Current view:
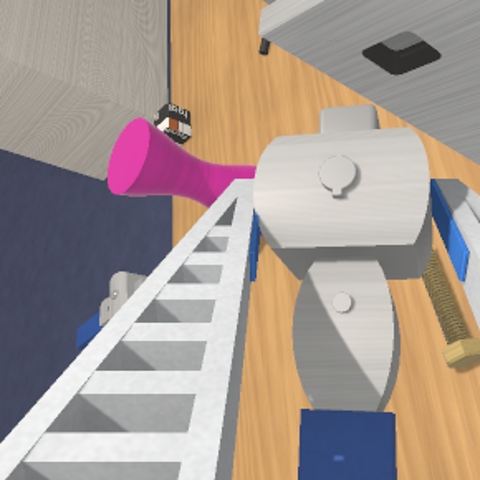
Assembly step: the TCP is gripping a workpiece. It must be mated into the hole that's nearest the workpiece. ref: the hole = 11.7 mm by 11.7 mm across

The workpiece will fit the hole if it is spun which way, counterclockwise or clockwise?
counterclockwise
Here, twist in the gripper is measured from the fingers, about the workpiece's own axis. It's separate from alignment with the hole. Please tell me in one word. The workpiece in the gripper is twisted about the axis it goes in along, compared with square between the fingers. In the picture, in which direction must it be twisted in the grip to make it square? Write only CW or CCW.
CW
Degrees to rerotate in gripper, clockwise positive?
+13°
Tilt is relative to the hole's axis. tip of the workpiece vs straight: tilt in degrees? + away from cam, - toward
+4°
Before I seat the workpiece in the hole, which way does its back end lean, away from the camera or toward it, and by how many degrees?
Toward the camera, by 4 degrees.
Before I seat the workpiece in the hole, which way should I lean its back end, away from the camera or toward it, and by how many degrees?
Away from the camera, by 4 degrees.
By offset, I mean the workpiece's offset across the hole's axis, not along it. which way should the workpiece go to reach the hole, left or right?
right
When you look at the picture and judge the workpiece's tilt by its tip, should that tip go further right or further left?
The tip should go further right.
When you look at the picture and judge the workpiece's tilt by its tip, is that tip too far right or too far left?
The tip is too far left.
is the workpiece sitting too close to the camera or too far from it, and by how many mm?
too far from the camera, 1.2 mm
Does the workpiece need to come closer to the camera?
Yes.
